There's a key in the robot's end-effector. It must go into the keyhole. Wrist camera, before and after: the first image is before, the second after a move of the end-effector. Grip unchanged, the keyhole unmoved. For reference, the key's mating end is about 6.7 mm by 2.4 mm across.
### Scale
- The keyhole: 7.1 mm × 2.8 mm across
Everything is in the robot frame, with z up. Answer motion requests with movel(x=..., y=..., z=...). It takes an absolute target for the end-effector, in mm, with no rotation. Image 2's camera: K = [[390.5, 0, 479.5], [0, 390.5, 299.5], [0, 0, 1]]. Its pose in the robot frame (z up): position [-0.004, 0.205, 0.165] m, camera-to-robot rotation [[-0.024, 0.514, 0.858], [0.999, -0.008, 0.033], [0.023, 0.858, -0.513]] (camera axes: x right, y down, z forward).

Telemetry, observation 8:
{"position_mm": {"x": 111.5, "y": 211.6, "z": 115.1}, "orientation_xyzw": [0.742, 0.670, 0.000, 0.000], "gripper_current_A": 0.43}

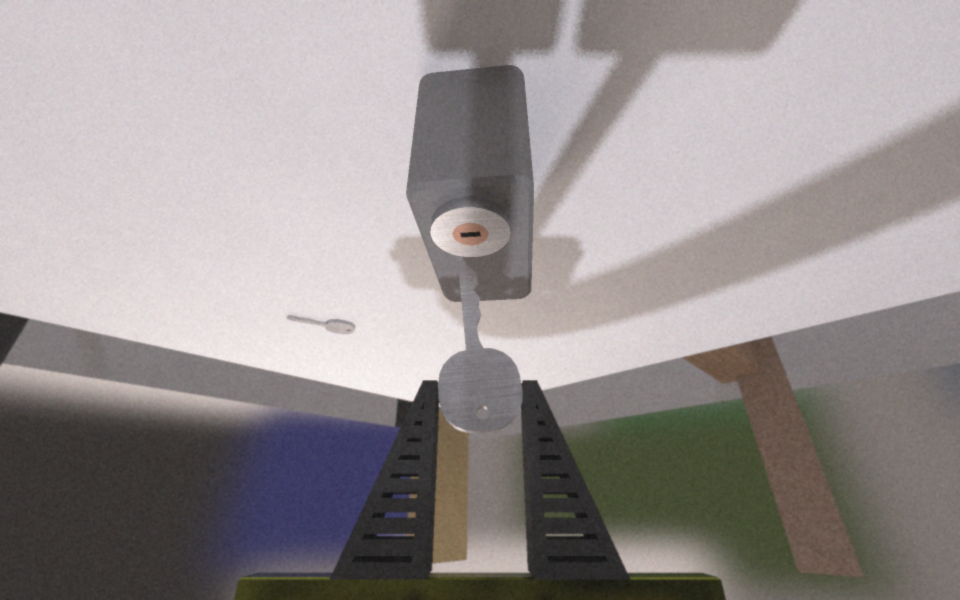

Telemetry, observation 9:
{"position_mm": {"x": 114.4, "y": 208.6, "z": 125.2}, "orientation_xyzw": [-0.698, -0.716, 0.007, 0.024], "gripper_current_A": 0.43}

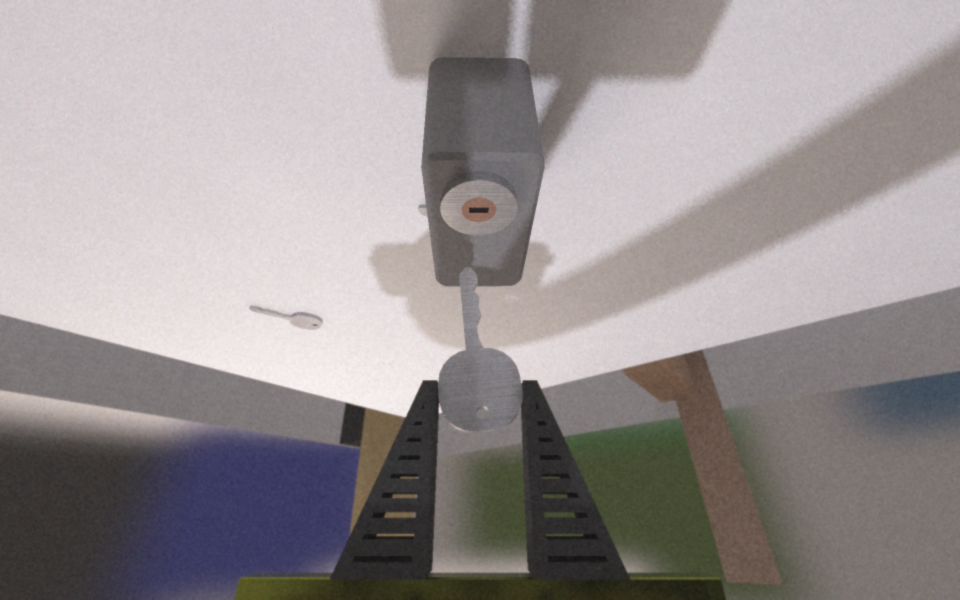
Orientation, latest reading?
[-0.698, -0.716, 0.007, 0.024]
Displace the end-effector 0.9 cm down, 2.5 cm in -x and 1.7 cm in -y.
movel(x=89.4, y=191.6, z=116.2)
